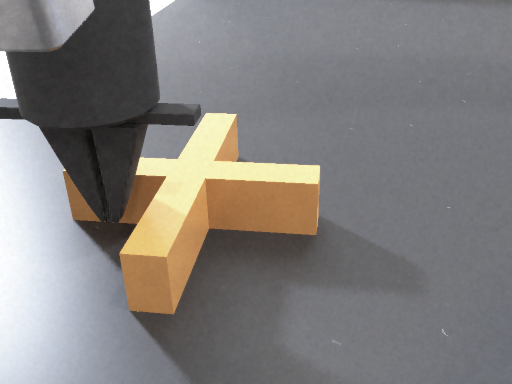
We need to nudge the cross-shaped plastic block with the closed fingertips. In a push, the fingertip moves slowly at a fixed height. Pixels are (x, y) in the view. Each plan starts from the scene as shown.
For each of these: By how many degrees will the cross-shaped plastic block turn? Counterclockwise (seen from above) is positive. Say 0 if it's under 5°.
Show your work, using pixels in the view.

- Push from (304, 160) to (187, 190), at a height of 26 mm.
Center of mass: (193, 193)
Looking along the push, its line passes 13 mm left of the center of mass.
Pushing on the left turns it clockwise.
Answer: -19

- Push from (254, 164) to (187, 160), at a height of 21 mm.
Center of mass: (193, 193)
Looking along the push, its line passes 28 mm right of the center of mass.
Pushing on the right turns it counterclockwise.
Answer: 19
